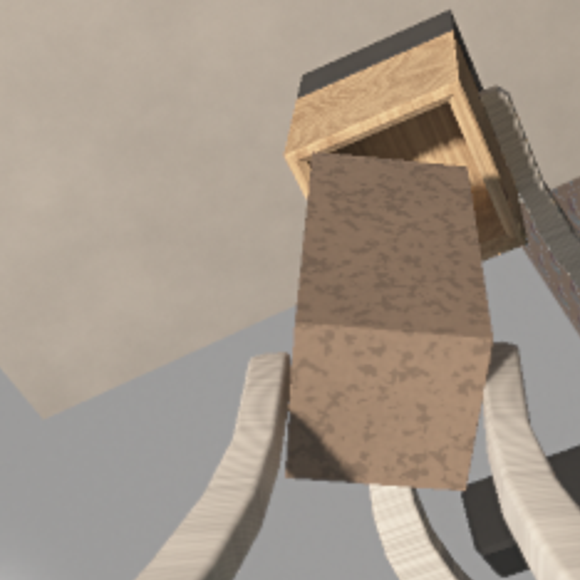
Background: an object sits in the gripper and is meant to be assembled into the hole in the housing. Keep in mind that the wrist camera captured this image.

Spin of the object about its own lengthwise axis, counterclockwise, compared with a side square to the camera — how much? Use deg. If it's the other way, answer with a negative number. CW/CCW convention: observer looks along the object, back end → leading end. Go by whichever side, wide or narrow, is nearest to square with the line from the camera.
-6
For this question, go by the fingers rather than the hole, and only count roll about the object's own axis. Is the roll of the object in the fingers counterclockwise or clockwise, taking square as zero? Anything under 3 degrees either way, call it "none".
clockwise
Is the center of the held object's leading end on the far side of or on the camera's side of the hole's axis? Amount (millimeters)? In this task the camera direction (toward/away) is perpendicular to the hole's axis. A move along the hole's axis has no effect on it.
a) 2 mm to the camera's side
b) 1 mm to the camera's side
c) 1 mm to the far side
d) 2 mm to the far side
a
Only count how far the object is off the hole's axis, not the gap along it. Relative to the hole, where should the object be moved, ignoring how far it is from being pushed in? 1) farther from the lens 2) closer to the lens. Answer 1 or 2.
1
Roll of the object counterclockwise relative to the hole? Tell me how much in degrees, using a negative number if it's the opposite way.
-30
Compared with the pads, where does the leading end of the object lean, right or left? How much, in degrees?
1 degree left
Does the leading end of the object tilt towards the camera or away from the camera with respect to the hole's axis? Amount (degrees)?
2 degrees towards
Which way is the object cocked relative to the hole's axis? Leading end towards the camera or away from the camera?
towards
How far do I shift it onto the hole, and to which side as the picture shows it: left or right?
4 mm to the right
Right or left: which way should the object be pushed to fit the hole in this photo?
It should be pushed to the right.
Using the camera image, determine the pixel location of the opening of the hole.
(408, 201)
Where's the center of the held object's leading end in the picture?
(382, 228)
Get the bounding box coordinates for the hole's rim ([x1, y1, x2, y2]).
[306, 104, 506, 290]
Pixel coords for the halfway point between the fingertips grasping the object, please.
(384, 360)
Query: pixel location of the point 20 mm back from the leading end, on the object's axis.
(383, 300)
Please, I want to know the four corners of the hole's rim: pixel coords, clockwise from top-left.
(306, 165), (449, 104), (506, 237), (371, 290)
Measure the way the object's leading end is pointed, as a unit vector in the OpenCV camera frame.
[-0.03, -0.59, 0.81]
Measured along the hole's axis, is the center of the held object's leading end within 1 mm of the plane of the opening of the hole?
no
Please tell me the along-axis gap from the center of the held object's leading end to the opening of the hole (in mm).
15
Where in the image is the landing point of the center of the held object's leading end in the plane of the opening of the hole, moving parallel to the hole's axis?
(384, 187)
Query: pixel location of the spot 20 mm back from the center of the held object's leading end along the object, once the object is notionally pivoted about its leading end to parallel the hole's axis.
(380, 295)
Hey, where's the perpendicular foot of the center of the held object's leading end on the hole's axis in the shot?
(408, 243)
